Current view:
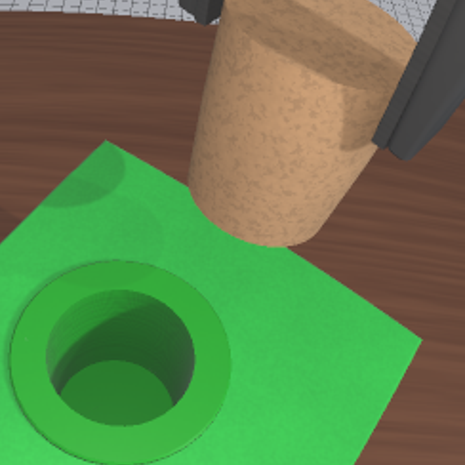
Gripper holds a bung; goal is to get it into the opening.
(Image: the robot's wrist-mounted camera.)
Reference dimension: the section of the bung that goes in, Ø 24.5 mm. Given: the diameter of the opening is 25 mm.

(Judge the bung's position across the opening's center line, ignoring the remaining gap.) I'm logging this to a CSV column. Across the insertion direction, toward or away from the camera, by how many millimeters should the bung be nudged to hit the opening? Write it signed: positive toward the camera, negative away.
22.0
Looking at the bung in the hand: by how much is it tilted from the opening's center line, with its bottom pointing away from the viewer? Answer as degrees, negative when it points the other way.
-7
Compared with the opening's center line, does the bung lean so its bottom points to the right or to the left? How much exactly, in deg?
4° left
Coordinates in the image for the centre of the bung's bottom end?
(257, 190)
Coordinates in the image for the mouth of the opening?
(120, 354)
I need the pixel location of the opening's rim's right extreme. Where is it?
(193, 373)
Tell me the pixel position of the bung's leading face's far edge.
(264, 146)
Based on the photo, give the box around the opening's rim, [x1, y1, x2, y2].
[45, 289, 194, 426]
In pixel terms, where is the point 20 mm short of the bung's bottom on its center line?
(300, 90)
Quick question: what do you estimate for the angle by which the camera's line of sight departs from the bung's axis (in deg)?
48
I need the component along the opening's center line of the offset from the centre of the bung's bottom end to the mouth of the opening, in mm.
22.8
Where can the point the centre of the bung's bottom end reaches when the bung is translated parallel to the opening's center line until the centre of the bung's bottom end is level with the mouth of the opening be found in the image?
(231, 268)
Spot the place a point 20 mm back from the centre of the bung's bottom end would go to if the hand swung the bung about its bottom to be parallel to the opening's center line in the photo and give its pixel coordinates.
(289, 97)
